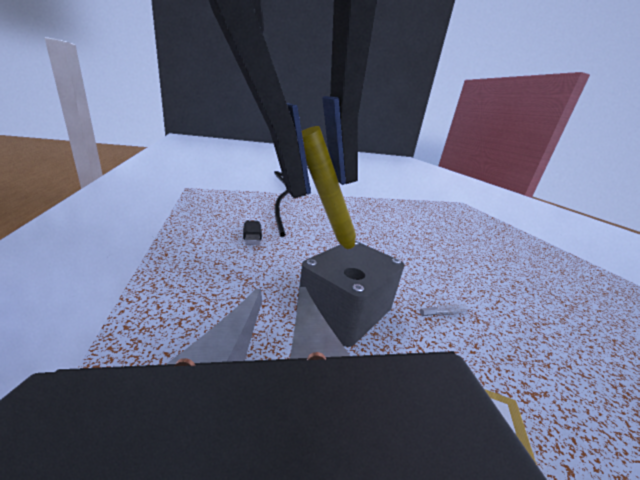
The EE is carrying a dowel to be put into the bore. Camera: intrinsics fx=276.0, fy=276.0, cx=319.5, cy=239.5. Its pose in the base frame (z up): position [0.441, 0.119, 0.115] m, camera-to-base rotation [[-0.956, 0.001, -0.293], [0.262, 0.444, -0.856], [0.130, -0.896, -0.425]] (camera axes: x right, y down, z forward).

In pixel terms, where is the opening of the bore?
[354, 273]

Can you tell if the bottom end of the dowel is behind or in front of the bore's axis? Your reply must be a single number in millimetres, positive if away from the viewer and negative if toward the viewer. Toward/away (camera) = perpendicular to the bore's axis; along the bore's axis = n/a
10.0

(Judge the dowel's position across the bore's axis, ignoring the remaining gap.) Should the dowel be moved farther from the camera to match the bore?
No

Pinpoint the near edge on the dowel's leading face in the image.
[349, 249]

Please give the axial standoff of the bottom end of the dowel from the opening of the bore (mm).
12.0

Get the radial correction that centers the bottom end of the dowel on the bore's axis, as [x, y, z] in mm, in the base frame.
[-0.9, 11.6, 0.0]

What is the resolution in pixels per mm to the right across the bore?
1.8

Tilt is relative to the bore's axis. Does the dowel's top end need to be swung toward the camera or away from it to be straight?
The top end needs to be swung away from the camera.

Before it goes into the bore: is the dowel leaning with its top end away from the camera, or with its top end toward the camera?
toward

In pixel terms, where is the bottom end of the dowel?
[349, 245]

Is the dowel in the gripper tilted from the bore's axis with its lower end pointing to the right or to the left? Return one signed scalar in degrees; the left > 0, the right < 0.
-23.8

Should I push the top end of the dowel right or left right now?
Right

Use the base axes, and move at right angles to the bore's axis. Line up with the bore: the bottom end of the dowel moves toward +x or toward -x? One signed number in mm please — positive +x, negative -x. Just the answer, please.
-0.9

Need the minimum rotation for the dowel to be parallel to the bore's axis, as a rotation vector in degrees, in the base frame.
[4, -29, 0]

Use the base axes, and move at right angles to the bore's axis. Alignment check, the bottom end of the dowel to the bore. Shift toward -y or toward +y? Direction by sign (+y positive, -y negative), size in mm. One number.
11.6

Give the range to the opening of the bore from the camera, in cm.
15.8 cm

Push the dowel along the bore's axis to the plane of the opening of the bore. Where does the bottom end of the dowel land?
[346, 263]

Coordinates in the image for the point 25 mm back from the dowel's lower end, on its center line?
[336, 210]
